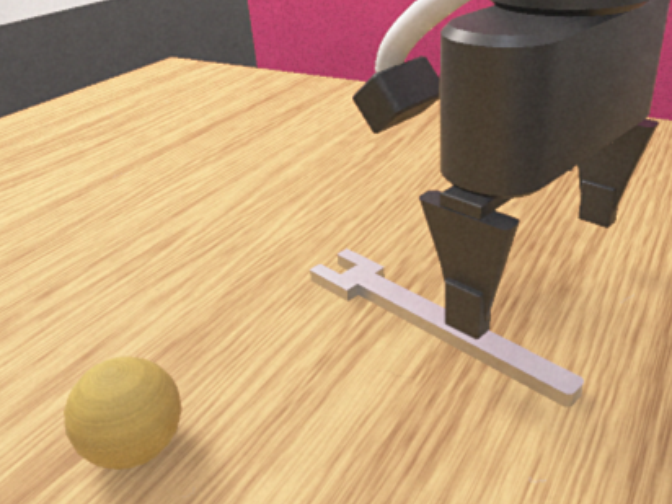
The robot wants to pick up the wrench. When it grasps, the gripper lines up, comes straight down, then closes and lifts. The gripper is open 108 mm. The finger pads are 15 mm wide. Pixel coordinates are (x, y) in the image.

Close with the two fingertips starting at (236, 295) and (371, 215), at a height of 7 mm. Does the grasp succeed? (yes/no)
no
